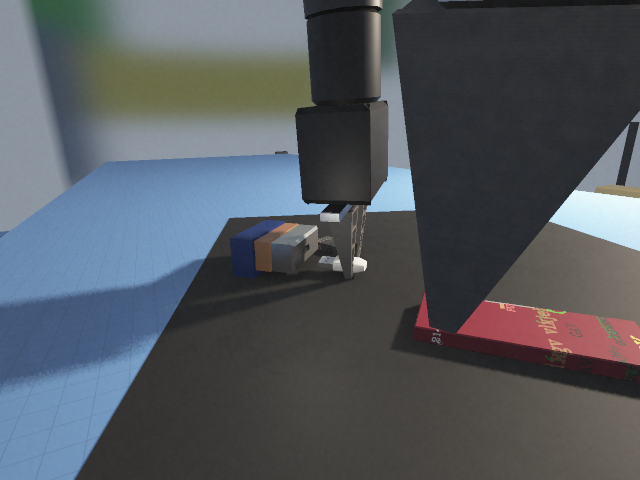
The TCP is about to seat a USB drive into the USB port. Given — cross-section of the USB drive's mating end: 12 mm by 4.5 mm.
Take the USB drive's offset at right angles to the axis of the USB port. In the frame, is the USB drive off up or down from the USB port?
down
